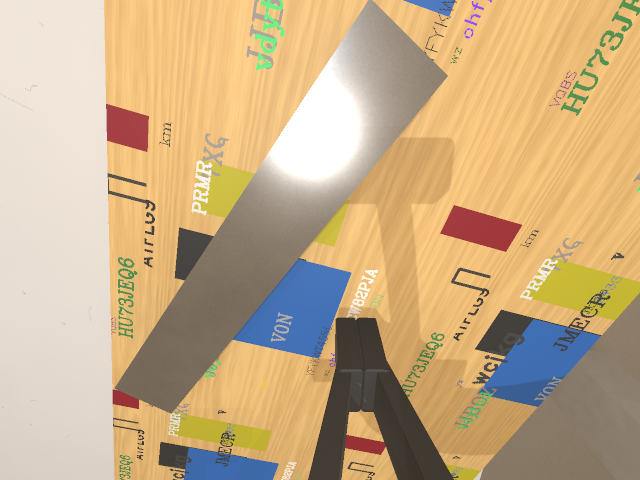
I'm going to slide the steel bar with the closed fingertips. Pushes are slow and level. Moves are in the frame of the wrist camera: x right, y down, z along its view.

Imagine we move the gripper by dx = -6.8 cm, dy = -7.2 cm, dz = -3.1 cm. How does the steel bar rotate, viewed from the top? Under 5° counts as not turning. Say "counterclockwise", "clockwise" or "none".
counterclockwise

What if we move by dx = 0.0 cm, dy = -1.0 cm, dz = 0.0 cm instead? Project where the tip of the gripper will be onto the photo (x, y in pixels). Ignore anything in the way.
[354, 318]

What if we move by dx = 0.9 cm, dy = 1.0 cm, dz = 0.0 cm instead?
[371, 356]

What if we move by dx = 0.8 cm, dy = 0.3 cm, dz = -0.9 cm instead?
[372, 347]
